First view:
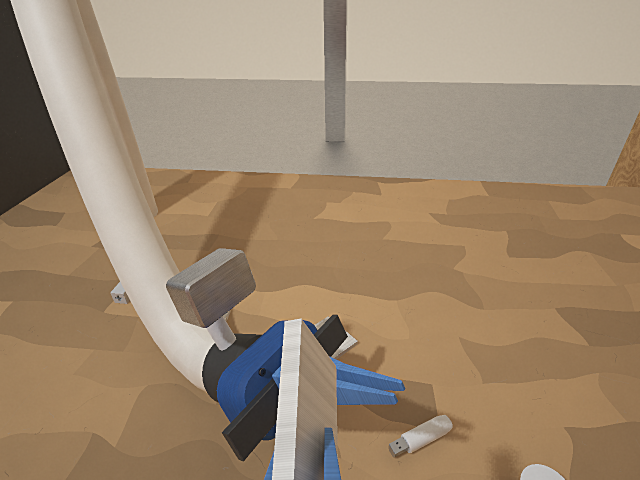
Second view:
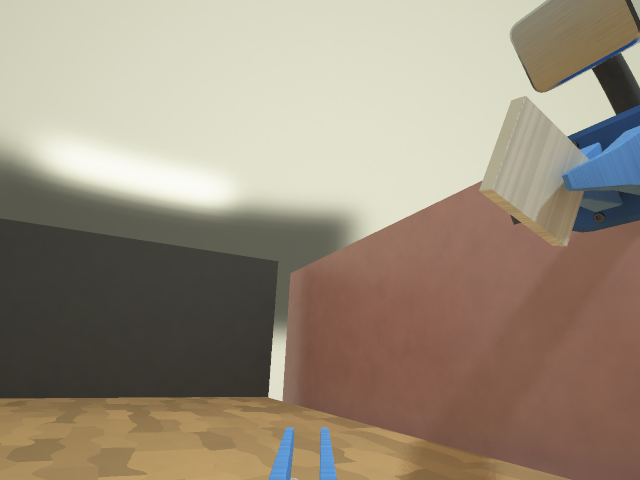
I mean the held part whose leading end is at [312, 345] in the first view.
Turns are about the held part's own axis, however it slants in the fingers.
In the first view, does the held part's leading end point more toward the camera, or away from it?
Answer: away
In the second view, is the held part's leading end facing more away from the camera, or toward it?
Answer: toward
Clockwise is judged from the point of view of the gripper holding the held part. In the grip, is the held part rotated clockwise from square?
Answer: no
